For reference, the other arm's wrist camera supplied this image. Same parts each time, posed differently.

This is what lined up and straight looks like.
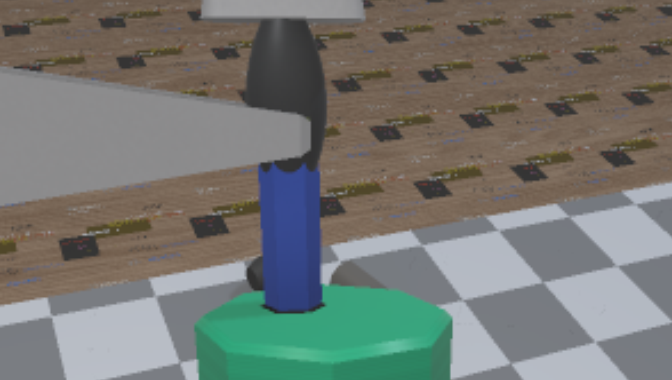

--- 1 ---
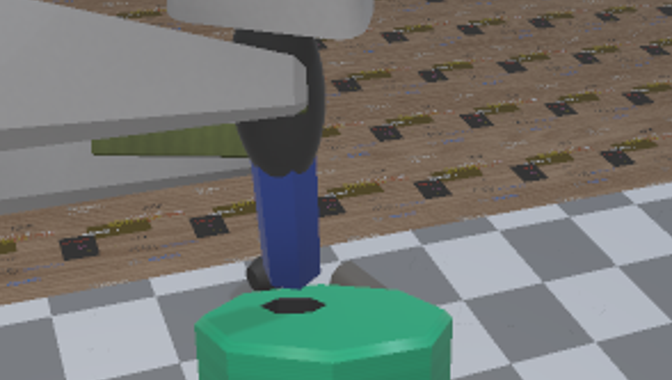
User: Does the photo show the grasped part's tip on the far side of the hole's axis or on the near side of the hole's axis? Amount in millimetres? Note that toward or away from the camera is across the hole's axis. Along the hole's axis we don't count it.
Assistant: 2.0 mm to the near side
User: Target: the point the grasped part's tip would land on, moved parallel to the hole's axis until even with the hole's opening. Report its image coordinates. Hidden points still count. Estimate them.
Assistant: [293, 308]
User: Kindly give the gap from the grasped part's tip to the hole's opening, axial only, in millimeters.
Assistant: 5.7

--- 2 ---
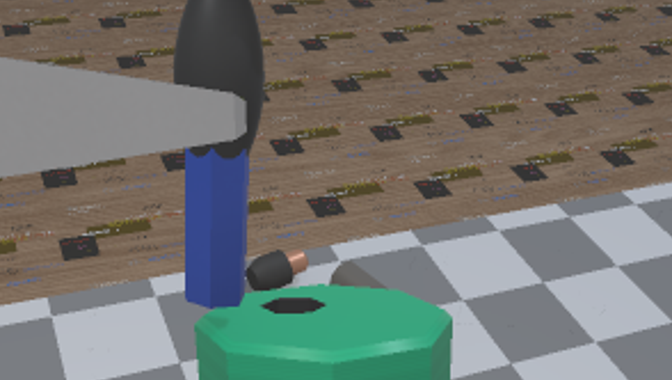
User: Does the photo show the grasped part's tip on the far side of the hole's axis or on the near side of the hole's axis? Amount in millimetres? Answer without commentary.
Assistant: 7.3 mm to the near side
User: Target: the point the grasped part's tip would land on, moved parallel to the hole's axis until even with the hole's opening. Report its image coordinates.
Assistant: [217, 321]
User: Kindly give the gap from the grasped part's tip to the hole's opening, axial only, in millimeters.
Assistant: 3.2

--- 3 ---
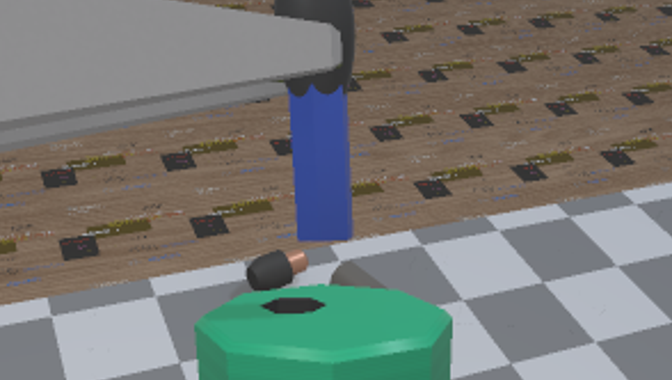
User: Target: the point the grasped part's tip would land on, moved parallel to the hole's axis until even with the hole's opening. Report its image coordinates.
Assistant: [327, 305]
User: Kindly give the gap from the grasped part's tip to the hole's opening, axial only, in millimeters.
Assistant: 9.9

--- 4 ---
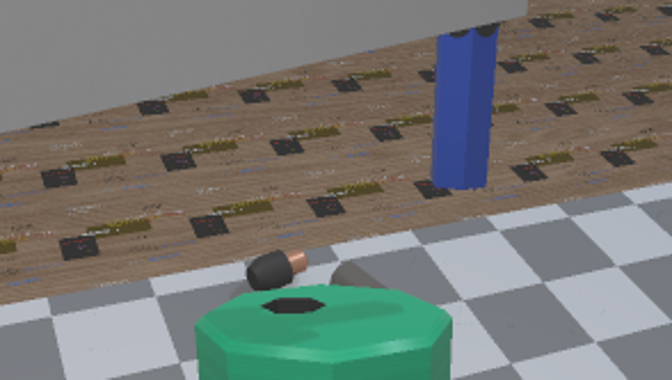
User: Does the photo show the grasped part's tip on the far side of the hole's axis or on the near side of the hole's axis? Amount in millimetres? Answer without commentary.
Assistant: 3.0 mm to the far side
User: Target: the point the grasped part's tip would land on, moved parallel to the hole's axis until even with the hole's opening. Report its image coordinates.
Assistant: [452, 300]
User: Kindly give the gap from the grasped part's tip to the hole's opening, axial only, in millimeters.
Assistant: 17.5

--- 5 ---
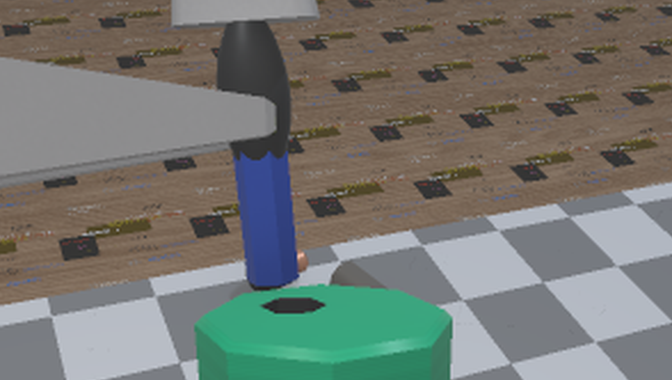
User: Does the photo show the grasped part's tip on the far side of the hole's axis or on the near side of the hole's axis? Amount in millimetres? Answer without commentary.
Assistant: 13.1 mm to the far side
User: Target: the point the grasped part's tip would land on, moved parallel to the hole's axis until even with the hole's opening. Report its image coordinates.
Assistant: [273, 285]
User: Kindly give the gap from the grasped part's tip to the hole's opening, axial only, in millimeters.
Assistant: 0.8

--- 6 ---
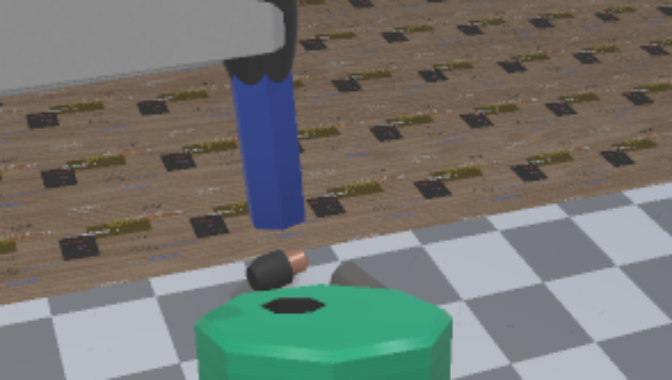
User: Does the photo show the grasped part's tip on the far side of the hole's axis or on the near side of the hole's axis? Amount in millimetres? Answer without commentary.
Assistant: 0.1 mm to the near side
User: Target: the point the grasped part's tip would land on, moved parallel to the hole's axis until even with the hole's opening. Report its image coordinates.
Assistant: [280, 305]
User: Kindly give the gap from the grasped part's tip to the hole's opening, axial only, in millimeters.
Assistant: 12.8

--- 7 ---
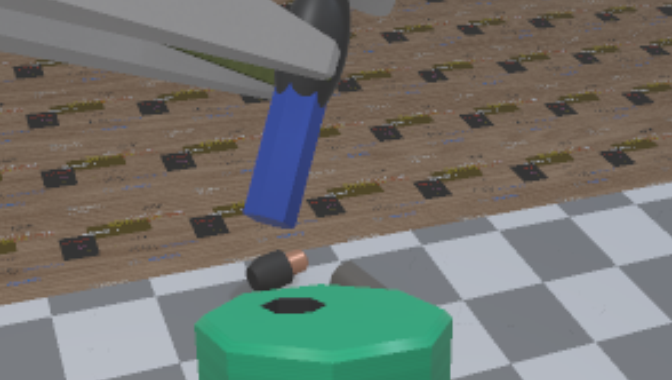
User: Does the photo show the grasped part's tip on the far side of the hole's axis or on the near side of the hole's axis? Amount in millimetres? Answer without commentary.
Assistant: 13.1 mm to the far side
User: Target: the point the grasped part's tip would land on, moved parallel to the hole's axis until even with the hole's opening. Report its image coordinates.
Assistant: [271, 285]
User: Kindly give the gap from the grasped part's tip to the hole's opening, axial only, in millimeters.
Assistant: 10.5
